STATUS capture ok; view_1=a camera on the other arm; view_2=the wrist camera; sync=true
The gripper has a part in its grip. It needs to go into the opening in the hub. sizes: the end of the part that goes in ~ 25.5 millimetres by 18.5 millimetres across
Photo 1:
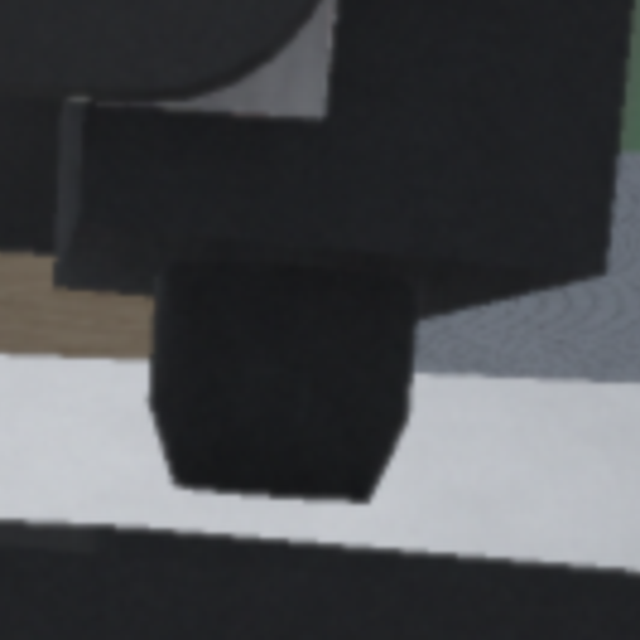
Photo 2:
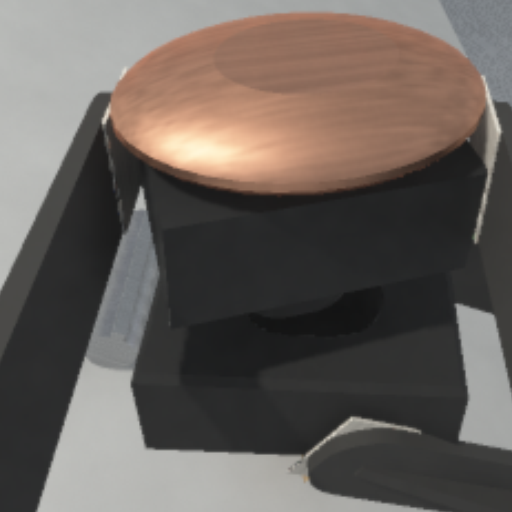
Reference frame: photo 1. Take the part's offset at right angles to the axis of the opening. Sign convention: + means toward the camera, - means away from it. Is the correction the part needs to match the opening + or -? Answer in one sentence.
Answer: The correction is +.

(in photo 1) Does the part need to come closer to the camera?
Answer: Yes.

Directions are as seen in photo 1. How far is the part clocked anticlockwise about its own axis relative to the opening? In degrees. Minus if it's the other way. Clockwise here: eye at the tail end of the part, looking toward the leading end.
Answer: 19.9

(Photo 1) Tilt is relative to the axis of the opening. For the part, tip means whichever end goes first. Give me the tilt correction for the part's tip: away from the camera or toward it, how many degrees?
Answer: Toward the camera, 2.8°

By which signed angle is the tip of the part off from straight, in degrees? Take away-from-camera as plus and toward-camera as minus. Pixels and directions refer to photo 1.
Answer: +2.8°

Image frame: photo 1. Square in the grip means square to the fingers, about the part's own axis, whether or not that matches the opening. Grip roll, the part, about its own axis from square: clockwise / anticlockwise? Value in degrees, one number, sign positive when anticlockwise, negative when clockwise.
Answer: 18.6

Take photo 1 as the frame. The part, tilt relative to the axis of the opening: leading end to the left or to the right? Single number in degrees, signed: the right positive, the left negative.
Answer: 0.6
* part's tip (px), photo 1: (269, 493)
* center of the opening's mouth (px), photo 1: (277, 541)
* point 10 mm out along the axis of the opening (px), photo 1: (288, 403)
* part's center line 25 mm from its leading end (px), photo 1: (293, 148)
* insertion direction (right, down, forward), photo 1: [-0.08, 0.99, 0.11]
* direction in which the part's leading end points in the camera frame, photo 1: [-0.07, 0.98, 0.16]
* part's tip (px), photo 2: (291, 283)
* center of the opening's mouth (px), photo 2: (311, 290)
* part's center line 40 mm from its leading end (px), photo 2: (304, 106)
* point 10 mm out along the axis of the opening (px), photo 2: (312, 253)
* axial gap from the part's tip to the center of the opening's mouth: 3.5 mm
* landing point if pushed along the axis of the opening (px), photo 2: (291, 296)
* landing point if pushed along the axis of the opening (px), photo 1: (265, 540)
